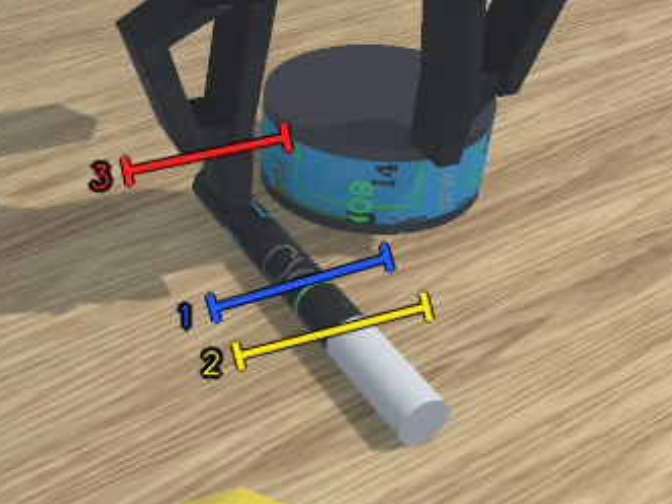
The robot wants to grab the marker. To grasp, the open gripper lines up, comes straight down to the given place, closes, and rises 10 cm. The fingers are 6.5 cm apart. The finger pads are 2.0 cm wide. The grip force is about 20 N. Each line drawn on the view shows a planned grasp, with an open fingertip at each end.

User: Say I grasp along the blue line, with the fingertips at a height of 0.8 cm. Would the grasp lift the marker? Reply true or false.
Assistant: true
